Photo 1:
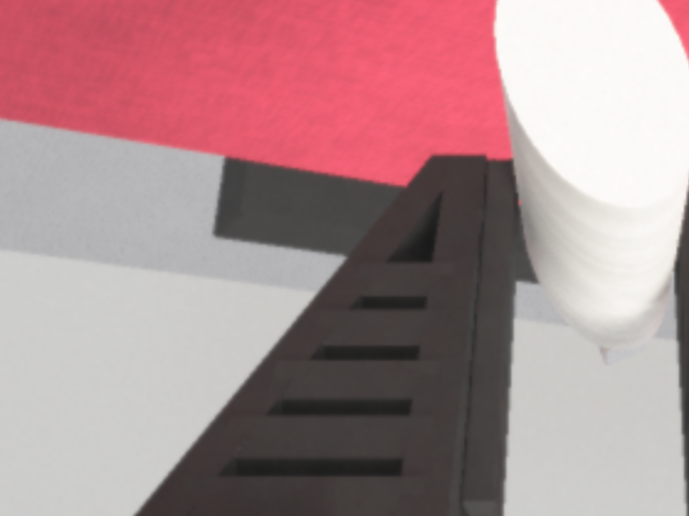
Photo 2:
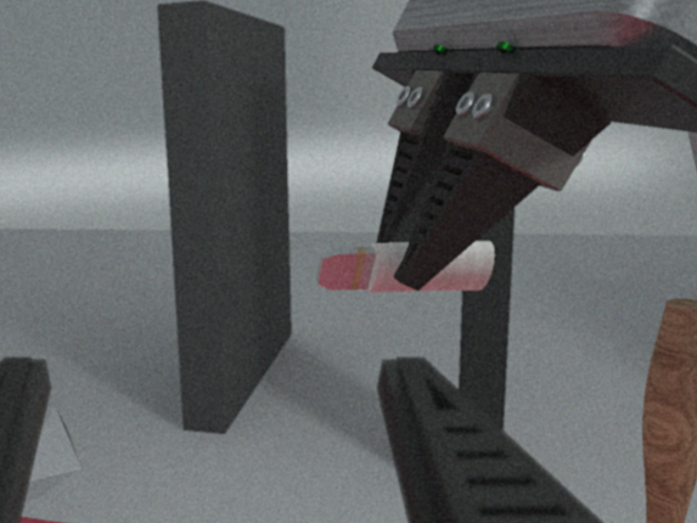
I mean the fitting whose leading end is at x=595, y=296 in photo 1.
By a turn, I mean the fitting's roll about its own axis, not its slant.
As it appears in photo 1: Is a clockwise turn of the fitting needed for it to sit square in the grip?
yes
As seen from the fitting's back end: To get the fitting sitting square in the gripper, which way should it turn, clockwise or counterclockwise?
clockwise
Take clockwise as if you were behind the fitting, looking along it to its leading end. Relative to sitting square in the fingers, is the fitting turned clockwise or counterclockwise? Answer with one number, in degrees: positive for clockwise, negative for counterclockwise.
-22
